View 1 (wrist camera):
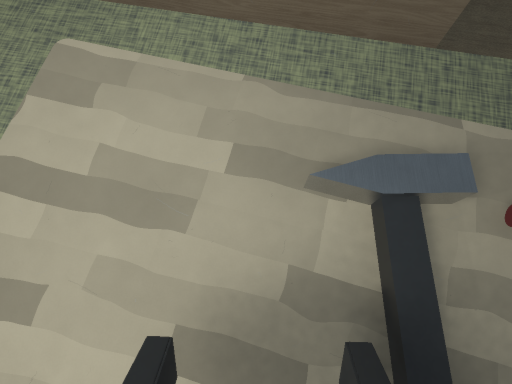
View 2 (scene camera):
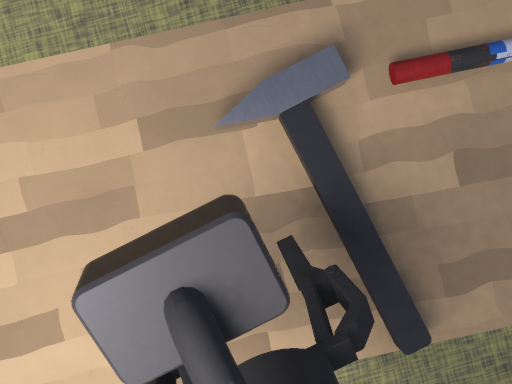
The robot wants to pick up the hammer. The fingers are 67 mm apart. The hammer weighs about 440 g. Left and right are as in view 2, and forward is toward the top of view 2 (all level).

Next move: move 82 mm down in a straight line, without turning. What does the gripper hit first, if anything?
The table
